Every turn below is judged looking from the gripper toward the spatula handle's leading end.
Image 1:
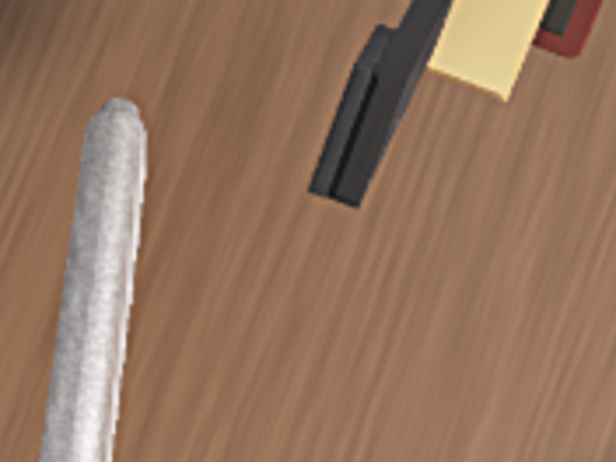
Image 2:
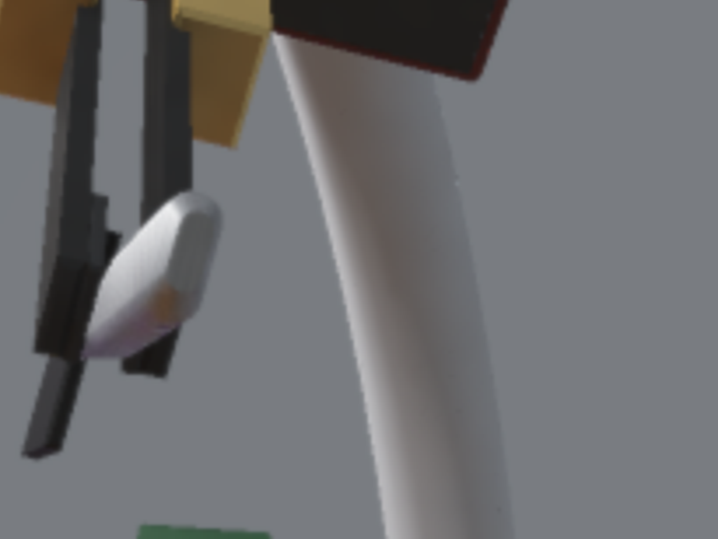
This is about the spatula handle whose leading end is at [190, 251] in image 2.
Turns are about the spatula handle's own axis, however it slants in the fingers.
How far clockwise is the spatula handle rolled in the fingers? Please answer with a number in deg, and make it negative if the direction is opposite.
-4.9
